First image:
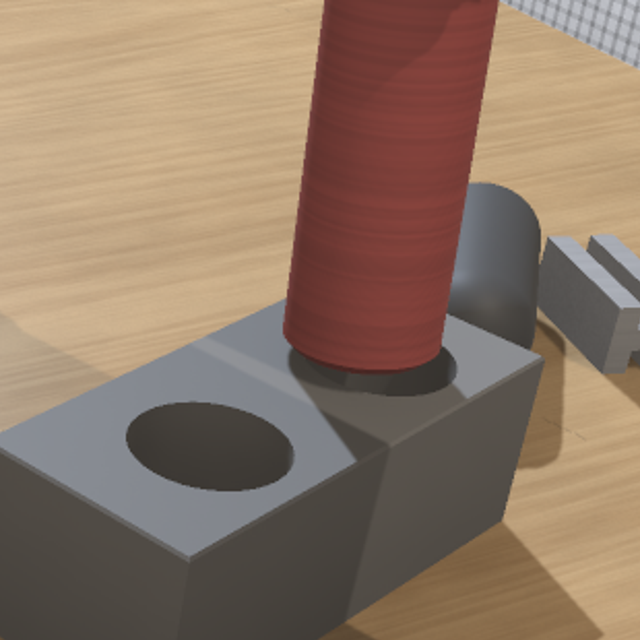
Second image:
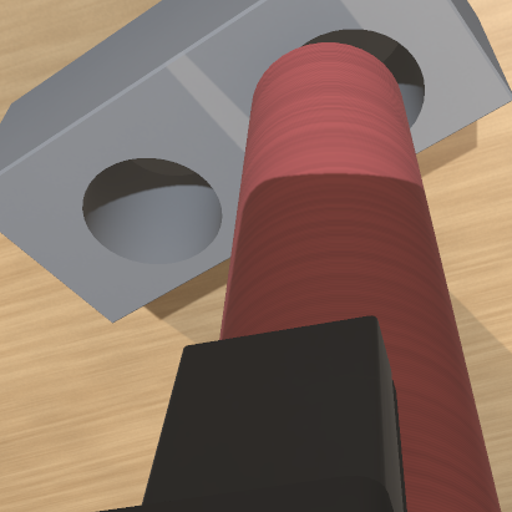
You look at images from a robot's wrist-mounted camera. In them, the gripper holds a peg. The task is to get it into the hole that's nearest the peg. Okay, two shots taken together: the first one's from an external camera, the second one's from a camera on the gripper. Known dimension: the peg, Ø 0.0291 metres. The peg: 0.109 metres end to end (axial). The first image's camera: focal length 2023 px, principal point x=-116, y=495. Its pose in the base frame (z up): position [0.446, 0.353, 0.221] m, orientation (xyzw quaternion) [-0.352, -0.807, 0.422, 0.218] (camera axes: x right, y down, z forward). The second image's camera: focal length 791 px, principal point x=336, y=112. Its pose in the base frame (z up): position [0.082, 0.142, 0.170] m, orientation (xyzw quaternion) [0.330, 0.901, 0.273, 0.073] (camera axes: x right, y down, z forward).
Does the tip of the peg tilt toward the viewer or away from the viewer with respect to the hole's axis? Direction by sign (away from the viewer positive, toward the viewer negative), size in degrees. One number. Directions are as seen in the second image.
5
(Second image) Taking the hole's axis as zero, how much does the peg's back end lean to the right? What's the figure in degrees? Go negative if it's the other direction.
0
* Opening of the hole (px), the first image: x=378, y=357
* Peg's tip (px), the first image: x=359, y=346
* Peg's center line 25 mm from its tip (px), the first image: x=378, y=220
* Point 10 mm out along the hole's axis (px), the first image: x=388, y=310
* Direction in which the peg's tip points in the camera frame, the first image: [-0.02, 0.88, 0.48]
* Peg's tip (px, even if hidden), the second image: x=327, y=108
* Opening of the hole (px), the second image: x=350, y=95
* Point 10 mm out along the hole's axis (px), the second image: x=353, y=124
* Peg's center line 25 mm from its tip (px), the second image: x=330, y=177
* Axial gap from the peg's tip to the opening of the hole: 2.9 mm
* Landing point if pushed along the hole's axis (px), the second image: x=326, y=100
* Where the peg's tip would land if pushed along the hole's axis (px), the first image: x=356, y=360
